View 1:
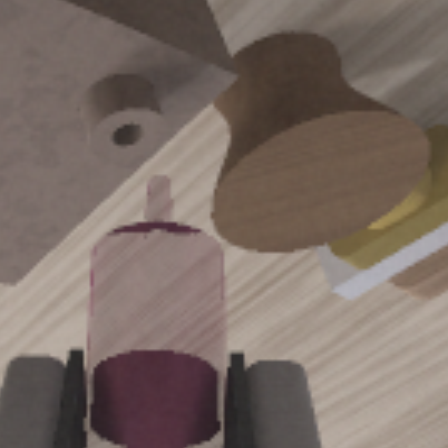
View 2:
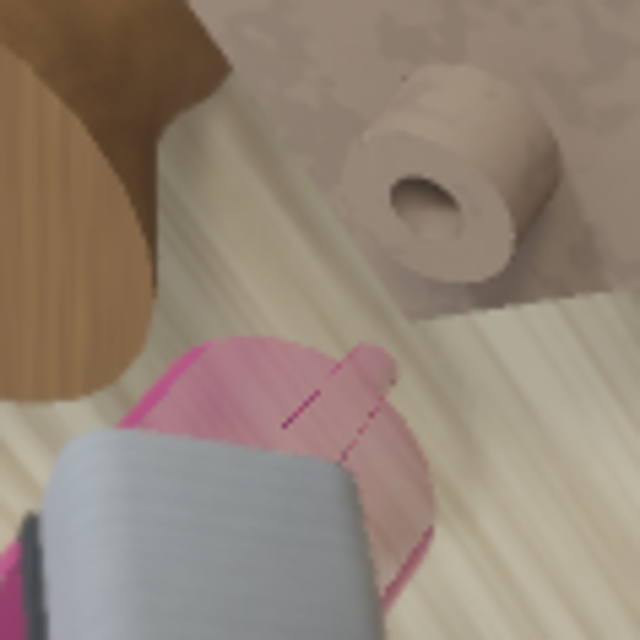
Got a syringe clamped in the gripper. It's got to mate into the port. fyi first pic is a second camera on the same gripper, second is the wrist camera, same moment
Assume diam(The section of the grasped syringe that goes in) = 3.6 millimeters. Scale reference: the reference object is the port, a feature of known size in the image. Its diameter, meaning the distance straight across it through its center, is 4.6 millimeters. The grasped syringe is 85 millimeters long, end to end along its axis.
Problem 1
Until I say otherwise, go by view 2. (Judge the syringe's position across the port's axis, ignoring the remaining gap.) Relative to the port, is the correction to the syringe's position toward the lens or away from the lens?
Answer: Toward the lens
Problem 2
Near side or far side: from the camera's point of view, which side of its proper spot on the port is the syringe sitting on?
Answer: Far side
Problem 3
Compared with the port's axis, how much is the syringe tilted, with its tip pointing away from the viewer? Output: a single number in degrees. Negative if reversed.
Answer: 15
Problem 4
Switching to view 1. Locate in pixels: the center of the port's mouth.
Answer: (127, 135)
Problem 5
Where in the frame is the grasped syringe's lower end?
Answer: (159, 181)
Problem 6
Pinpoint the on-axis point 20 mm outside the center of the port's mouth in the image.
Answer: (165, 257)
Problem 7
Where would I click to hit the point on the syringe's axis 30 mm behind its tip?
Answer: (155, 398)
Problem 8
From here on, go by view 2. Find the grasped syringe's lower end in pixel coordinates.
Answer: (374, 366)
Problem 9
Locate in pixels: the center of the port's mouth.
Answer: (427, 209)
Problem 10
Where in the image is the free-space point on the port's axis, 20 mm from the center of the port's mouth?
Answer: (255, 451)
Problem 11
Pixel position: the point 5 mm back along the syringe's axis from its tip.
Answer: (337, 412)
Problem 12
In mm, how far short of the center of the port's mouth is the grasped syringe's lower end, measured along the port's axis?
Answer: 10 mm
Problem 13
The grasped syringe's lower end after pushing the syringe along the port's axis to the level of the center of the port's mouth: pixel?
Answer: (455, 248)
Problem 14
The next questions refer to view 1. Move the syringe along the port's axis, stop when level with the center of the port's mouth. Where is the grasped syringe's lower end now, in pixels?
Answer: (140, 121)
